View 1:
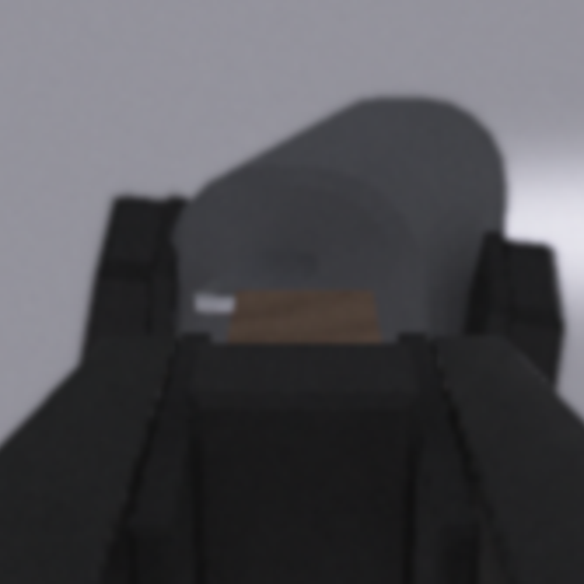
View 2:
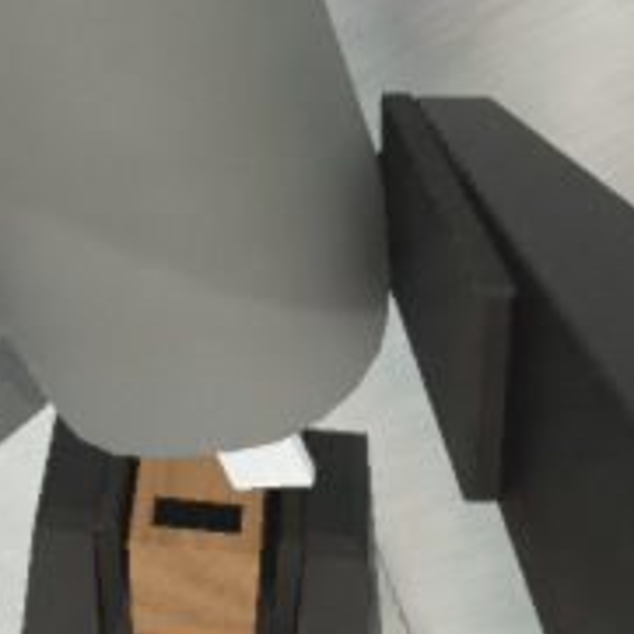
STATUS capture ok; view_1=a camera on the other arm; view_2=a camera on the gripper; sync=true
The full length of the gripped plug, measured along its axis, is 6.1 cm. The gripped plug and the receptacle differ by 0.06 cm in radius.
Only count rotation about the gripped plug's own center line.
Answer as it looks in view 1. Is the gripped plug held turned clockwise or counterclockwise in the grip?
Counterclockwise

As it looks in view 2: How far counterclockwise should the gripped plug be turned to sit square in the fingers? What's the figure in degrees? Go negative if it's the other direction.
9

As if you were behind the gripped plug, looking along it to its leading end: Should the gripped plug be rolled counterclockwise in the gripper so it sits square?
Yes
